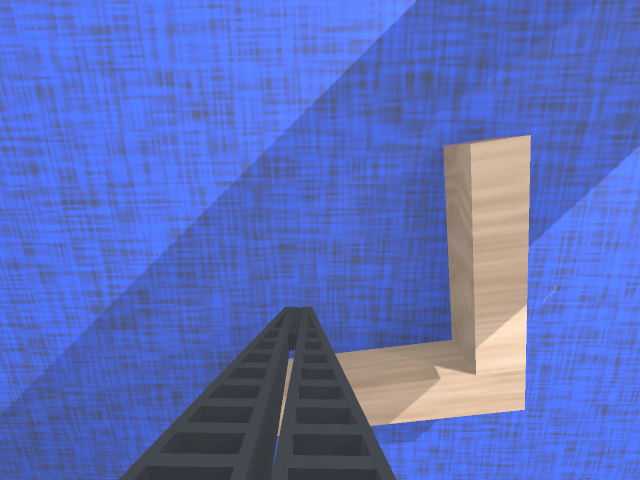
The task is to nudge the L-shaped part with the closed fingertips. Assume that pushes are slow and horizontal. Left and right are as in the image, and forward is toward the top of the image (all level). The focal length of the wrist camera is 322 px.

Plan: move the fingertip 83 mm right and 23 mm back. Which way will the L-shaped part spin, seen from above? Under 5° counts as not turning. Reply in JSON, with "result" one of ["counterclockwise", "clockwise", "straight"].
{"result": "straight"}
